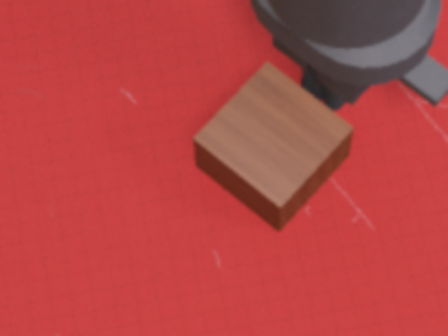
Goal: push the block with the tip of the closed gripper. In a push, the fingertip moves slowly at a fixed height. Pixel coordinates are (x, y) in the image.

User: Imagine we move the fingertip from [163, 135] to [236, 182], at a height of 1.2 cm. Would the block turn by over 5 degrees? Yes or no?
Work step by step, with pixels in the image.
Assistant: In the image, it goes mostly right.
The center of mass is at [273, 147].
The push's line passes below the center of mass.
Pushing right, below the center of mass, turns it counterclockwise.
Answer: Yes
